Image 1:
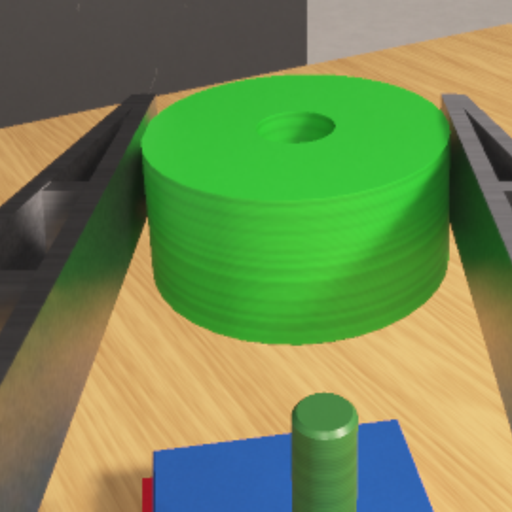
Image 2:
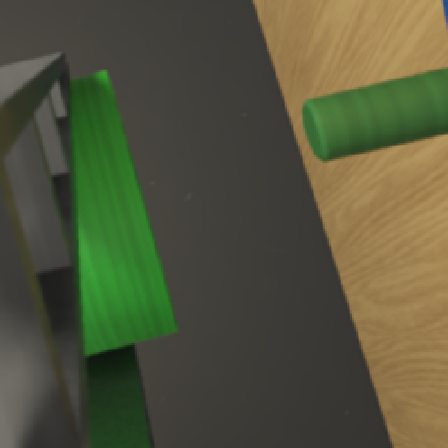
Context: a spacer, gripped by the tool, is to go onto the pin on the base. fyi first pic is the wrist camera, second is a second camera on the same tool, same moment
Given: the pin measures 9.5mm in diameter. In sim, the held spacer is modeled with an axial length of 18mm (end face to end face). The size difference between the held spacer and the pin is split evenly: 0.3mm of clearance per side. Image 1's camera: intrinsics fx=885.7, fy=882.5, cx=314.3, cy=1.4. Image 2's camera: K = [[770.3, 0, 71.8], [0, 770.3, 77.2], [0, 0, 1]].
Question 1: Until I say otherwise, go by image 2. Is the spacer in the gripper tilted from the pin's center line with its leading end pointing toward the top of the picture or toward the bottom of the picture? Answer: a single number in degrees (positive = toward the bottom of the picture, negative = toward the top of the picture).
-2.2
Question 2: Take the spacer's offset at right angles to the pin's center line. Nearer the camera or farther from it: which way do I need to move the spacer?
Farther from it.
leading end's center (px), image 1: (300, 253)
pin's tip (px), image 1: (324, 411)
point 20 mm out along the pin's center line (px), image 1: (325, 285)
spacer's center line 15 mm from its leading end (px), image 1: (296, 149)
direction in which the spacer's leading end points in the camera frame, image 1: [0.03, 0.96, 0.27]
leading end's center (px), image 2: (142, 196)
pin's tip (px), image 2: (311, 131)
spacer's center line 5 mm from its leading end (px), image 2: (109, 205)
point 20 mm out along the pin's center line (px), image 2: (177, 161)
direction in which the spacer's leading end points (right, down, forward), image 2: [0.96, -0.26, -0.04]
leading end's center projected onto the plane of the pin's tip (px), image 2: (319, 157)
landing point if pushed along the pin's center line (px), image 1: (301, 422)
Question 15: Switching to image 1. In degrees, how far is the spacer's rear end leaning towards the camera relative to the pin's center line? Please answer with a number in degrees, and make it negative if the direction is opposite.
+1.5
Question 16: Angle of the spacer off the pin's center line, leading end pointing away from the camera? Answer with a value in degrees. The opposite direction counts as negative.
+1.5
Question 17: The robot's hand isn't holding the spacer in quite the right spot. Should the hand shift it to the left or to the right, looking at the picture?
It should shift it to the right.
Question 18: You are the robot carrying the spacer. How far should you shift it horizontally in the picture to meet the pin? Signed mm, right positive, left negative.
+3.2 mm
